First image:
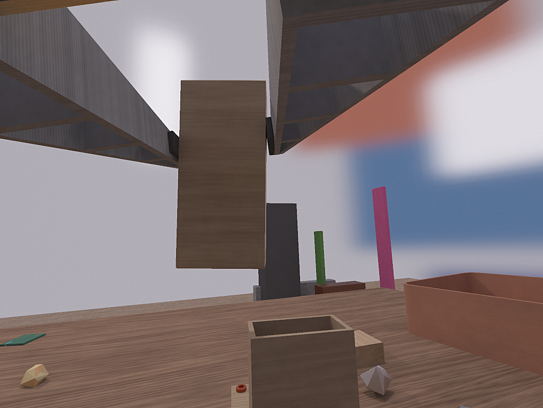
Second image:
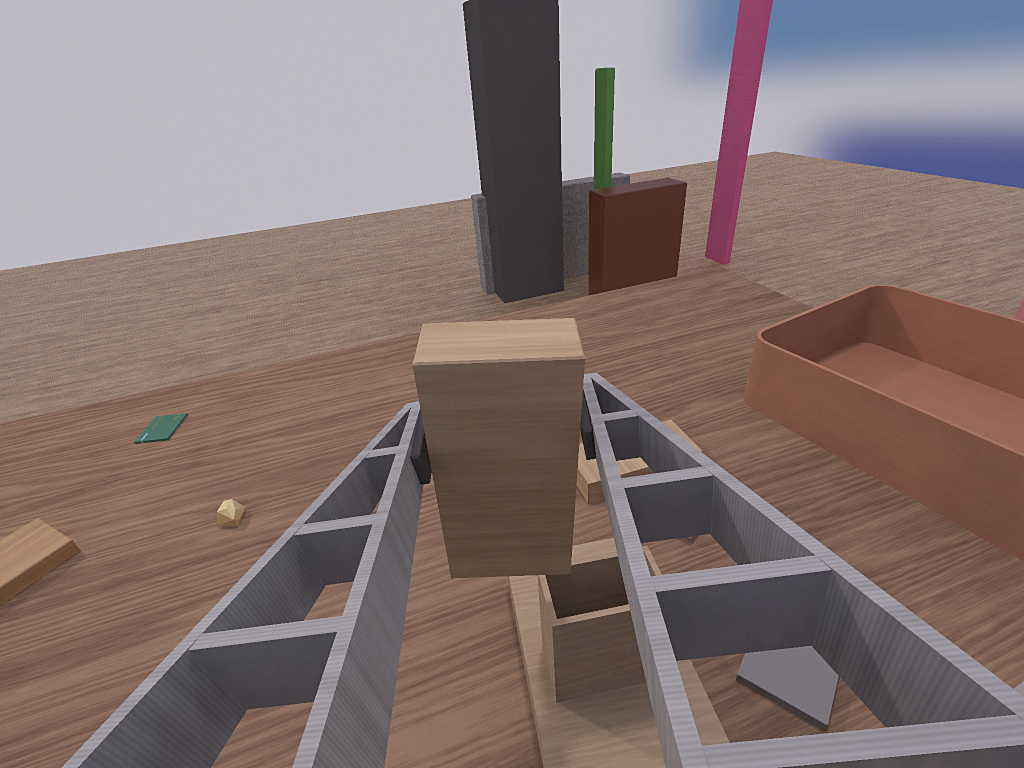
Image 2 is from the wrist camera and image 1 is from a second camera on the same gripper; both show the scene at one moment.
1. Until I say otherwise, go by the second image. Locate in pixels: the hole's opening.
(602, 583)

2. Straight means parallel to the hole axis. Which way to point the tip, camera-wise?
Toward the camera.

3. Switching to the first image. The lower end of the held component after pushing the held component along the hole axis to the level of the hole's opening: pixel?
(224, 332)

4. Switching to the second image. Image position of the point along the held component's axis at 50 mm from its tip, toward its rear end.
(503, 423)

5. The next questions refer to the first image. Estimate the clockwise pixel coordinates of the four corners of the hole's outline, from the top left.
(252, 322), (330, 315), (346, 328), (255, 336)

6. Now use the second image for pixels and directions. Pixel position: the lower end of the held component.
(510, 552)

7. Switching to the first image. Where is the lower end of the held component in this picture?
(224, 265)

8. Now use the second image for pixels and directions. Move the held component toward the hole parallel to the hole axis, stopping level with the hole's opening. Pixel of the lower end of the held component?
(516, 605)

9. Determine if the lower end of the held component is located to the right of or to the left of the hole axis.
left

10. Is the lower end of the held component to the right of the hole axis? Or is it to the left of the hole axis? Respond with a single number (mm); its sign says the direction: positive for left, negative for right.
28.2

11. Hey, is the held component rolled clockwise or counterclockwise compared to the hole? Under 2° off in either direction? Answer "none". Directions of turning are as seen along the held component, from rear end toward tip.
clockwise

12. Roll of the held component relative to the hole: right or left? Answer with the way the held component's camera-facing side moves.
left

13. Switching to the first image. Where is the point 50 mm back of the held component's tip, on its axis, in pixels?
(226, 143)

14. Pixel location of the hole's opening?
(296, 325)

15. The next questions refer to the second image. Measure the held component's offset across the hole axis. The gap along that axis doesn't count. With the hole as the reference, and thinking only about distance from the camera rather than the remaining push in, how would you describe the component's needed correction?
Further from the camera

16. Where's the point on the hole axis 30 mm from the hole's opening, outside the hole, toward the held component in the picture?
(605, 519)

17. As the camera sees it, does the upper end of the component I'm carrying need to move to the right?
No

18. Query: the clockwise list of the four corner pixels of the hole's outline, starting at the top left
(543, 570), (643, 551), (666, 596), (556, 619)

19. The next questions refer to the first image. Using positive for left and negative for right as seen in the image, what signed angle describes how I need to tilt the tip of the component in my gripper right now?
-2°

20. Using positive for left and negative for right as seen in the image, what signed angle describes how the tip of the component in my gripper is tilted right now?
2°

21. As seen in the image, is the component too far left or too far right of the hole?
Too far left
